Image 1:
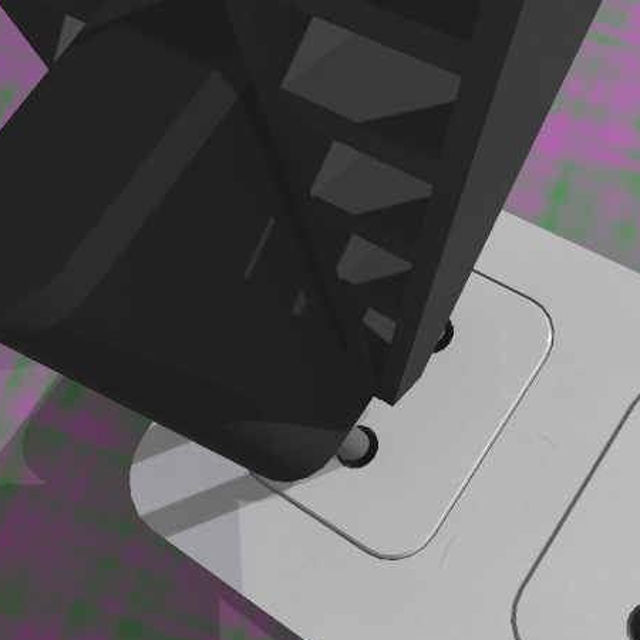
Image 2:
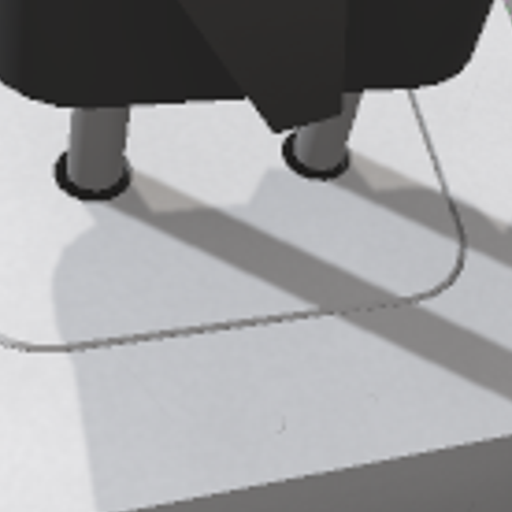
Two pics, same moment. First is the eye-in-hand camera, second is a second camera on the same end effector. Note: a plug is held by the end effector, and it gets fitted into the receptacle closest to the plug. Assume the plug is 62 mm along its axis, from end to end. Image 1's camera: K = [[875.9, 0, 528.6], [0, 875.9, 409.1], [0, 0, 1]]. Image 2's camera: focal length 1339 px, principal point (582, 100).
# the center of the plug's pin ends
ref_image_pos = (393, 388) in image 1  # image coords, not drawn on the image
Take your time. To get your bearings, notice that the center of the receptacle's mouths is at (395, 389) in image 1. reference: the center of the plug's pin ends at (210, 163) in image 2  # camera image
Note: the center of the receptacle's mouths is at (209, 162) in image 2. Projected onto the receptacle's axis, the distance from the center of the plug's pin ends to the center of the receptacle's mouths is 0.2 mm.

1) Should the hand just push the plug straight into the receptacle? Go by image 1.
Yes. It's lined up and straight, so slide it straight in.
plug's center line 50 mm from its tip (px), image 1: (194, 191)
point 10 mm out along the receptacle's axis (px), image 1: (368, 363)
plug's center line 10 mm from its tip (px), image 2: (226, 87)
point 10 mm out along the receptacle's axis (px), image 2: (225, 87)
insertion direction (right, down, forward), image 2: [-0.32, 0.64, 0.70]
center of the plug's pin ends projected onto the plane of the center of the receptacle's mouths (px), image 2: (209, 164)
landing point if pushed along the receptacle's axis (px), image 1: (393, 388)
